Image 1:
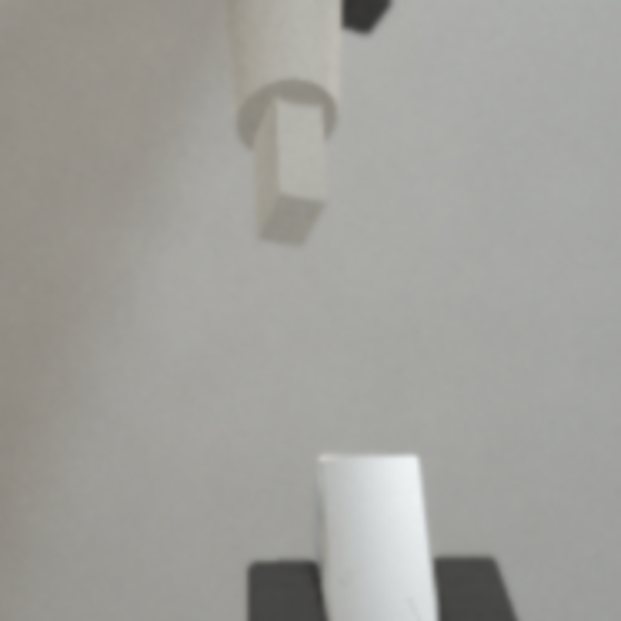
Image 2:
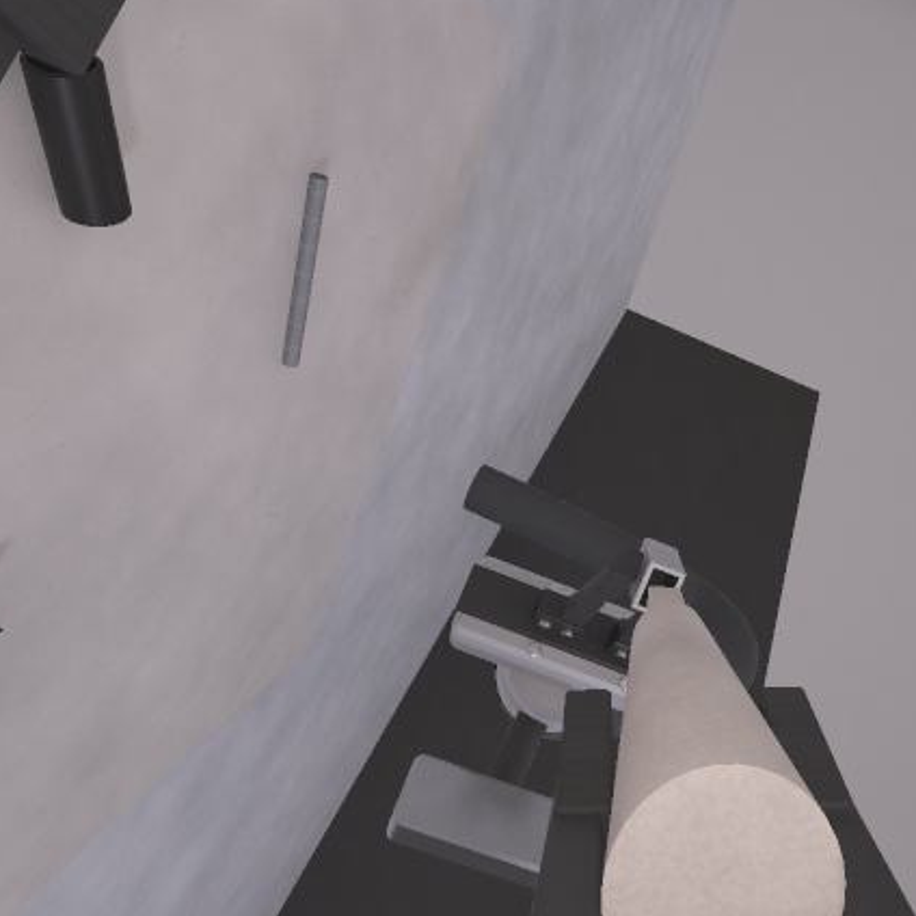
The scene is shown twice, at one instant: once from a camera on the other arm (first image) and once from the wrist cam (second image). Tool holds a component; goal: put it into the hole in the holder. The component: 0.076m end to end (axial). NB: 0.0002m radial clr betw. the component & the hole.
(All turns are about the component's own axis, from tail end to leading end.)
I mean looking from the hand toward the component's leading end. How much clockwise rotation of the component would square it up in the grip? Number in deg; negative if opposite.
-5
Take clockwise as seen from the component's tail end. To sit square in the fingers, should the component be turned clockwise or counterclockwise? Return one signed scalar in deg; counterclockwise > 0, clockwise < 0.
5
